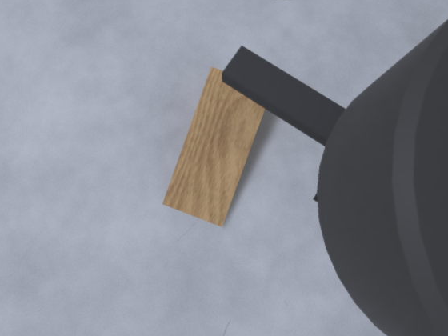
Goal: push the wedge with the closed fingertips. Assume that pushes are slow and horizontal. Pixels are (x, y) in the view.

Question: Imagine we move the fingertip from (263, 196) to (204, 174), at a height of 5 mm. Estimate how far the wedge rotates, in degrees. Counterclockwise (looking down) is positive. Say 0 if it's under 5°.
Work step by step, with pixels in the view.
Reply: In the view, it goes mostly left.
The center of mass is at (223, 131).
The push's line passes below the center of mass.
Pushing left, below the center of mass, turns it clockwise.
Answer: -30
